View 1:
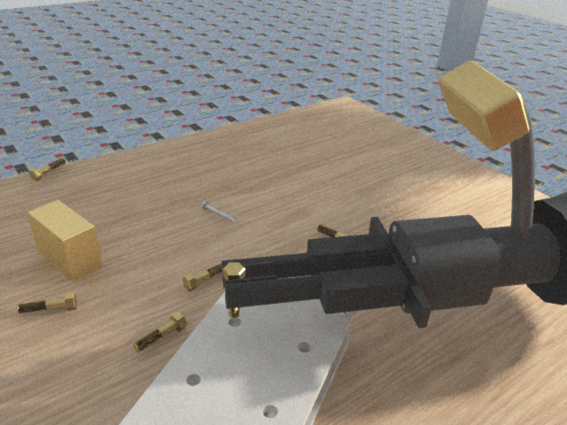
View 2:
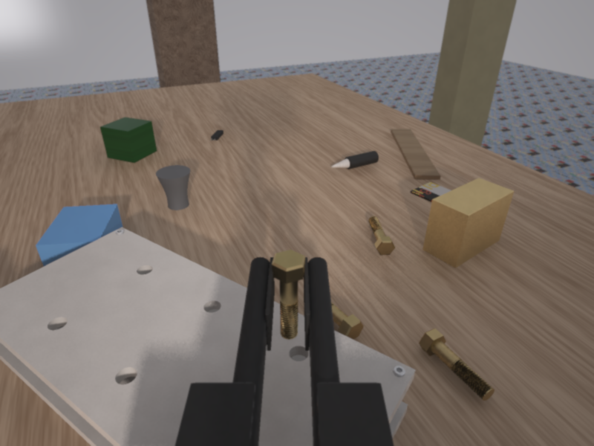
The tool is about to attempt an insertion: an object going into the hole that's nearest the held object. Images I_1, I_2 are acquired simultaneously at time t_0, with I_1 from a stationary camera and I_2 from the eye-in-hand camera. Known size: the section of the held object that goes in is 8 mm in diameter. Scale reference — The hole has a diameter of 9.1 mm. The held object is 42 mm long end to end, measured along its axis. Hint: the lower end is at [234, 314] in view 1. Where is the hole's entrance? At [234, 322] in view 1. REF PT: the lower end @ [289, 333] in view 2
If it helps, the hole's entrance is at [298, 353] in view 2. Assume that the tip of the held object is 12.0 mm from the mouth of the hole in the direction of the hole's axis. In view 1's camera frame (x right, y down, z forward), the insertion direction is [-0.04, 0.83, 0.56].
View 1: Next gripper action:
Move the object 4 mm away from the camera. Then guide it straight in.
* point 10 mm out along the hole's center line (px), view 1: [234, 311]
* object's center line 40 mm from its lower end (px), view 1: [234, 269]
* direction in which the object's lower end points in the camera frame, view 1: [-0.05, 0.83, 0.55]
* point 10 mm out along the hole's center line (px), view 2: [298, 338]
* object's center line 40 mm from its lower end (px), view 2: [288, 261]
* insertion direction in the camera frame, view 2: [0.00, 0.86, 0.51]
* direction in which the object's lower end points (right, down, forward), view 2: [-0.01, 0.85, 0.52]
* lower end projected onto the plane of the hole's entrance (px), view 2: [289, 351]
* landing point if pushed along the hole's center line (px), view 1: [234, 326]
